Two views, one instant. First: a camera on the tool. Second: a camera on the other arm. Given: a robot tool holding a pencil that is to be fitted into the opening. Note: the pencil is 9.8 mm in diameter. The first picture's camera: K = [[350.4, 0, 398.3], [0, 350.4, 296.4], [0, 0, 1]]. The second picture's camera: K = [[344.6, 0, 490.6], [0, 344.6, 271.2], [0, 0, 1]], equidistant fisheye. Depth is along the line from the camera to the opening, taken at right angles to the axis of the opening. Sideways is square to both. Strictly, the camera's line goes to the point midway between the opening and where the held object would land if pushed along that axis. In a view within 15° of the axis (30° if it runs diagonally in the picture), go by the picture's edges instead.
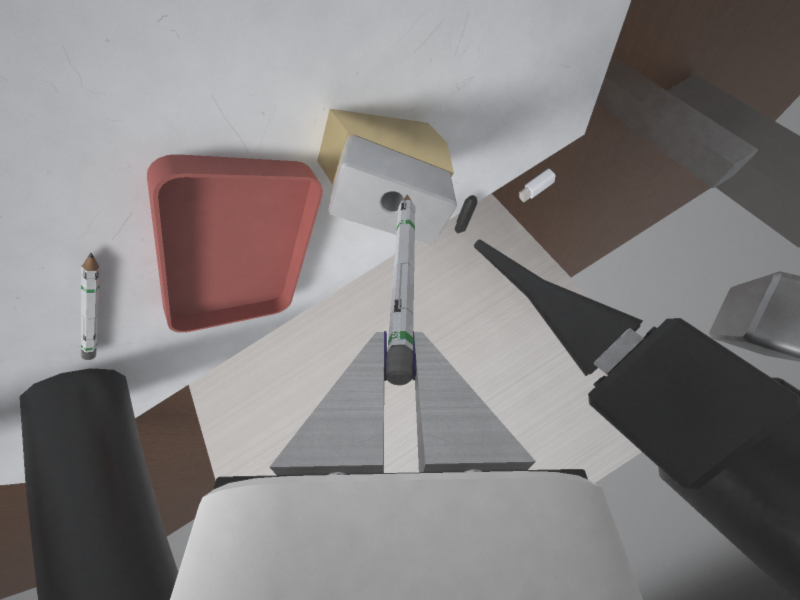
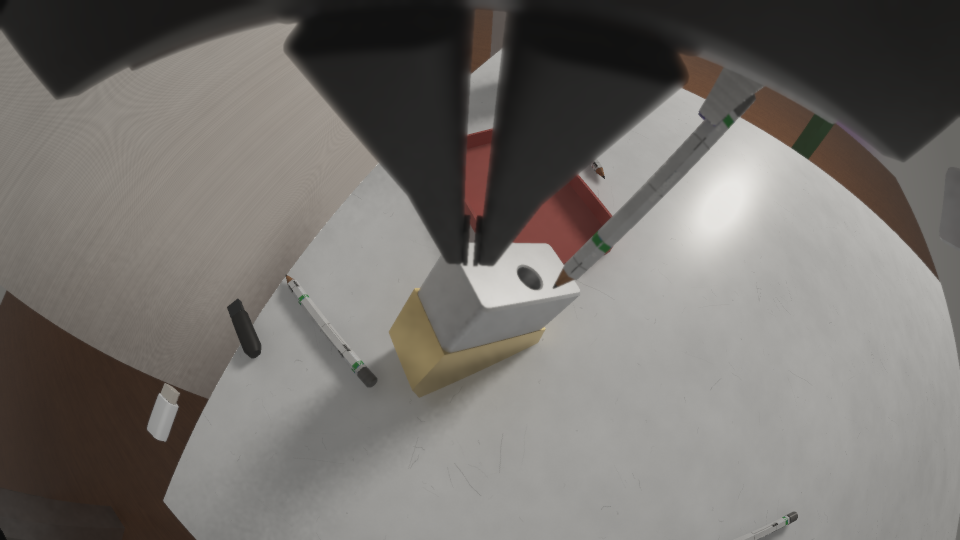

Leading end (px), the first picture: [407, 195]
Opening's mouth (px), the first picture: [392, 202]
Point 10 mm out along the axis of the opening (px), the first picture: [392, 211]
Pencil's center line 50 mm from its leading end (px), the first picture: [404, 249]
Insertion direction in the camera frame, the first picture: [-0.01, -0.75, 0.66]
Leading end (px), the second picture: [553, 288]
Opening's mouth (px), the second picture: [530, 277]
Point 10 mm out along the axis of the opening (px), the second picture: [541, 264]
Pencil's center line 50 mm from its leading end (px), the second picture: [629, 214]
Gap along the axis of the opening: 10.7 mm
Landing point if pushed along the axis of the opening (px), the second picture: [539, 301]
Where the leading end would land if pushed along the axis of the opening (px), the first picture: [406, 185]

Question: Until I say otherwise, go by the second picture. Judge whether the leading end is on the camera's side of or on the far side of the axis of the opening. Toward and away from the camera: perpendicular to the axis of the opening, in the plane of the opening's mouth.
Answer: Camera's side

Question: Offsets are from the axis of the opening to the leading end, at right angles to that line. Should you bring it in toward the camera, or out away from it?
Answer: Out away from it

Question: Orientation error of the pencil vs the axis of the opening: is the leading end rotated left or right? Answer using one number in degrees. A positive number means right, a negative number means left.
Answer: -1

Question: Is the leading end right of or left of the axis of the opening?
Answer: Right

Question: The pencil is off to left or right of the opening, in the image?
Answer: Right

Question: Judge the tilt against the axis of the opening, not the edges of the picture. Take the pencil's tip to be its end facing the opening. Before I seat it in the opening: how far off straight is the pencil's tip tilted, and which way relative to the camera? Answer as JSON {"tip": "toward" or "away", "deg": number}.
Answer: {"tip": "toward", "deg": 3}

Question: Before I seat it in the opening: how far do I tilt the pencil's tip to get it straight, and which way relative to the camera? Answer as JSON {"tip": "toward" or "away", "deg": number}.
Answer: {"tip": "away", "deg": 3}
